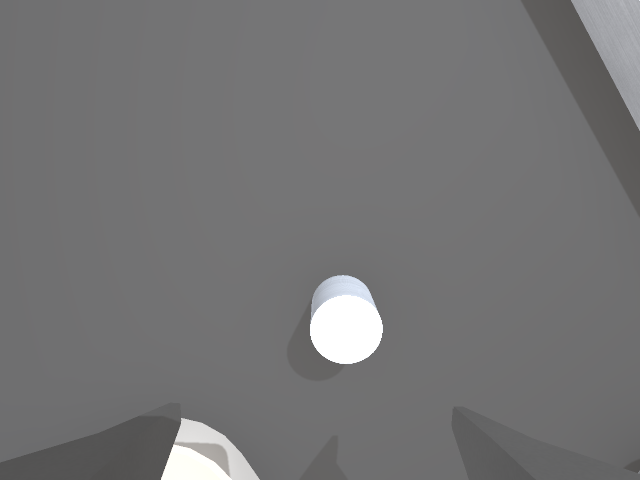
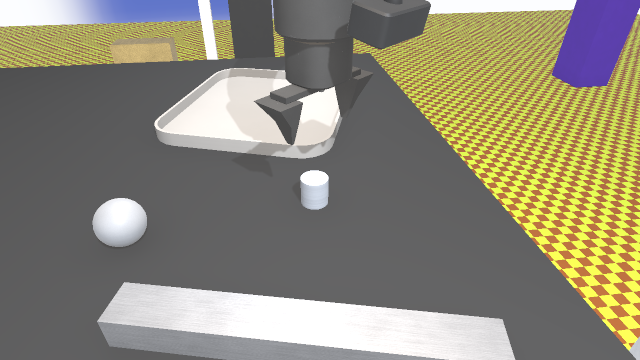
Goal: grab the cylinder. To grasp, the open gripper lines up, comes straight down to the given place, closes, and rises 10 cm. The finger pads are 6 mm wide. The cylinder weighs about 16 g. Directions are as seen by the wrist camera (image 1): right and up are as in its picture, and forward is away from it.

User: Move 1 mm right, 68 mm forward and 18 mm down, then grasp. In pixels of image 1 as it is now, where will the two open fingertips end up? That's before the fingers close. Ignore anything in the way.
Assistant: [237, 384] and [401, 386]

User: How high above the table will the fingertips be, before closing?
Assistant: 12 mm

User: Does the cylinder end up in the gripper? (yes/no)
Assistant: no

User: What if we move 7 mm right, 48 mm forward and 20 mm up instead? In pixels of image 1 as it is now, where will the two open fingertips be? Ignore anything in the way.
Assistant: [243, 306] and [429, 309]

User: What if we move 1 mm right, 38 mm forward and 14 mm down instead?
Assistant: [219, 404] and [418, 407]

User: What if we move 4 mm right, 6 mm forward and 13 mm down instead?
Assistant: [201, 449] and [456, 453]

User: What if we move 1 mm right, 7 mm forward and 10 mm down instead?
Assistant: [194, 437] and [448, 440]

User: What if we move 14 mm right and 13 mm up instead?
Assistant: [231, 364] and [502, 368]

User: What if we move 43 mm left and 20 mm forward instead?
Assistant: [70, 384] and [297, 387]

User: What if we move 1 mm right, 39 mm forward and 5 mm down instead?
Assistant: [220, 379] and [418, 381]
